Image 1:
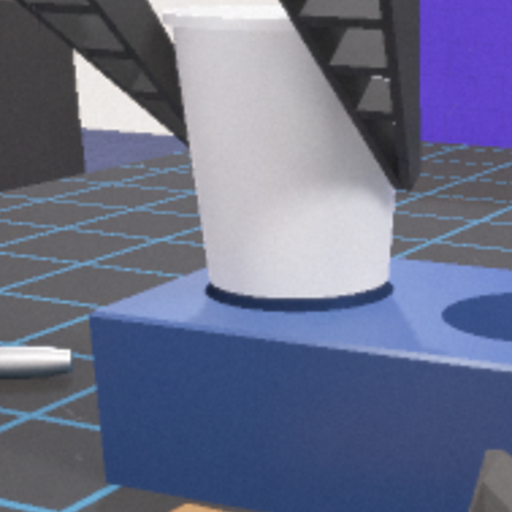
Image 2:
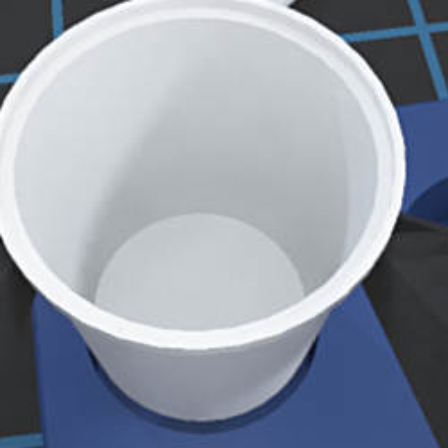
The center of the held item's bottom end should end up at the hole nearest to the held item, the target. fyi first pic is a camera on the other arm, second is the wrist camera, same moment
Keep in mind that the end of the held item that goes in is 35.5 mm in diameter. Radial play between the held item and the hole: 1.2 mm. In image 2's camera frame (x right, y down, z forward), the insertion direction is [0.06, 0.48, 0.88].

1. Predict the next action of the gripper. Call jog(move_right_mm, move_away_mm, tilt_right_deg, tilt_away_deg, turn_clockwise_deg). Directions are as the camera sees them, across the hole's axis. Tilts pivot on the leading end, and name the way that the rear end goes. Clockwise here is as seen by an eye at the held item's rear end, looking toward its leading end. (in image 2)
jog(0.2, -0.3, 0, 0, 0)
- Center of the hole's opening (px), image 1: (299,288)
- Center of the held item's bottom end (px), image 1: (299,276)
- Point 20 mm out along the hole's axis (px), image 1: (296,184)
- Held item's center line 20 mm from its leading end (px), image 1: (295,172)
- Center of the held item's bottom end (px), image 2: (199,309)
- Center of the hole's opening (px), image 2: (200,316)
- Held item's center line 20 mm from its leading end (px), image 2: (197,256)
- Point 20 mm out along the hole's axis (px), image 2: (199,265)
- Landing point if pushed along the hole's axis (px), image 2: (199,314)
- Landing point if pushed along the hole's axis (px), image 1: (299,287)
